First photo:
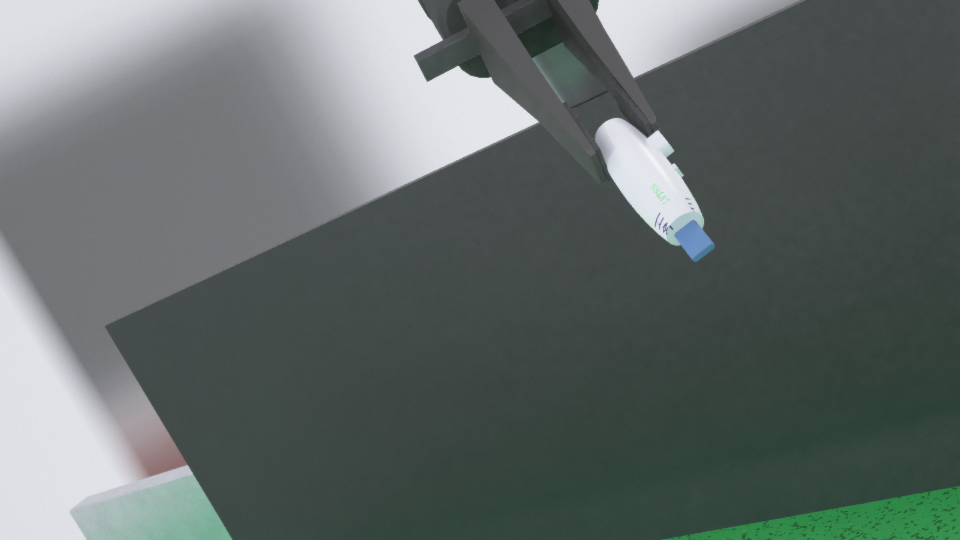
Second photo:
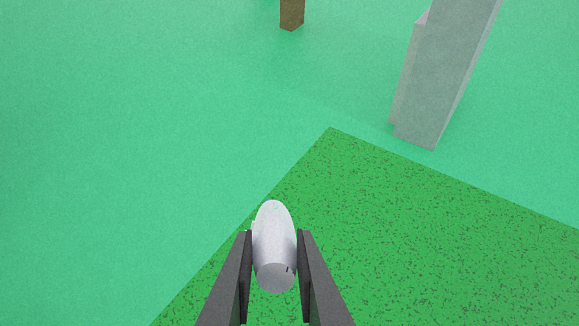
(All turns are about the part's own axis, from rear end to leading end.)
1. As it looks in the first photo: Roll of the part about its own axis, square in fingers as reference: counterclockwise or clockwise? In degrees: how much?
14.1 degrees counterclockwise
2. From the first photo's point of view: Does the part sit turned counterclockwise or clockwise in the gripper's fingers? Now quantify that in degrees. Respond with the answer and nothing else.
14.1 degrees counterclockwise
